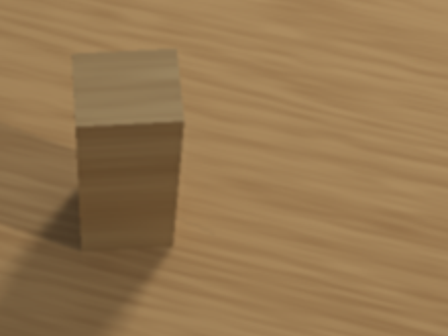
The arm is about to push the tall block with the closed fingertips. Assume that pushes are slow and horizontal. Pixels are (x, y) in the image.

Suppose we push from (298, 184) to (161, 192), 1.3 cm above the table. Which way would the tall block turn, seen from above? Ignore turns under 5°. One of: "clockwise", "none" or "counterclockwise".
none
